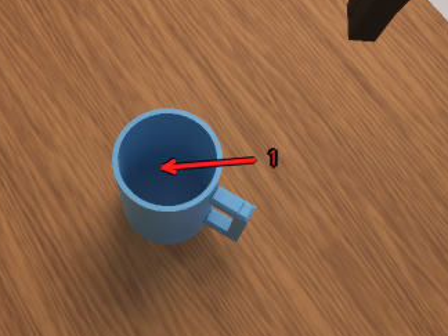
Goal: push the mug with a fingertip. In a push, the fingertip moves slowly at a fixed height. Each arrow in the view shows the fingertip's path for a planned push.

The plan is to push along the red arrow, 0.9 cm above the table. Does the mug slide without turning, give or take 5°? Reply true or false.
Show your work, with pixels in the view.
The push goes from [253, 160] to [163, 167].
In the view, it goes mostly left.
The center of mass is at [175, 188]. Projected to the push's height, it's at [174, 201].
The push's line passes above the center of mass.
Pushing left, above the center of mass, turns it counterclockwise.
Answer: false
